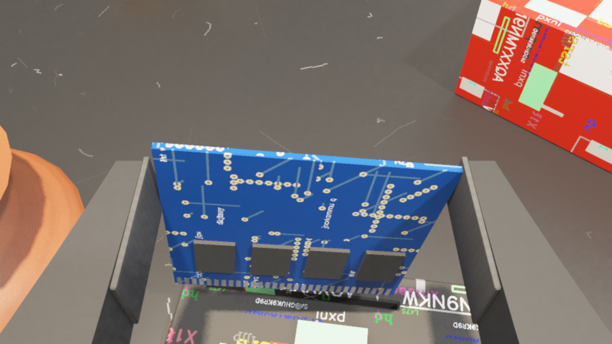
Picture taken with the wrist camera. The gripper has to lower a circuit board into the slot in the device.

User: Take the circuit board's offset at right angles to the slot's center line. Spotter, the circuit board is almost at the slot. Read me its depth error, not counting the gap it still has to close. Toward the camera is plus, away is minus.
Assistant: +7.1 mm
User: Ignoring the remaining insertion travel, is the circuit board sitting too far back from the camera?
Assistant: No.
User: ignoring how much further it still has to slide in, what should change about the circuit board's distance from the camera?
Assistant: make it farther
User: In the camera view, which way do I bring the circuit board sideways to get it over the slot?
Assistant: To the right
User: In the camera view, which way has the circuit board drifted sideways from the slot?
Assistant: To the left
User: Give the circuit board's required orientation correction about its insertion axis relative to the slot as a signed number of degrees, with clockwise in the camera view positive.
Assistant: 8°
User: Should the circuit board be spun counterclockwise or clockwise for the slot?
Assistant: Clockwise
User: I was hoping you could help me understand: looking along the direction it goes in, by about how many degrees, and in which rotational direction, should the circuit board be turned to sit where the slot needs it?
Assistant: 8° clockwise
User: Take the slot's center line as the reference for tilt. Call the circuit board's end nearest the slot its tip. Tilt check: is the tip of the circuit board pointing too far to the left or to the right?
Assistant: left
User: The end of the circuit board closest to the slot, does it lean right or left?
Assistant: It leans left.
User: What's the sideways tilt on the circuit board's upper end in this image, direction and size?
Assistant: Right, 7°
